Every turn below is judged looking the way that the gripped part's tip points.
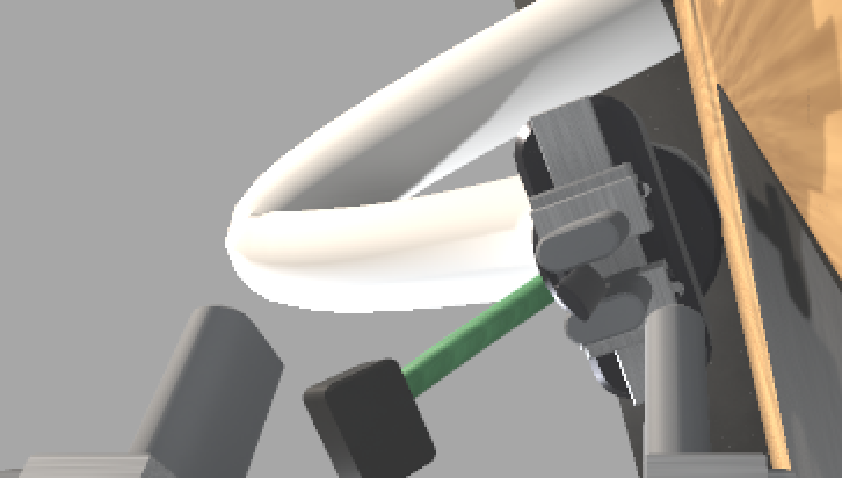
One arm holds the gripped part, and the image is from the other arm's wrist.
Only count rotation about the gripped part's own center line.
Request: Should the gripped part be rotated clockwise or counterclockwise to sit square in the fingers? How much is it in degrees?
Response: Counterclockwise, 21.7 deg
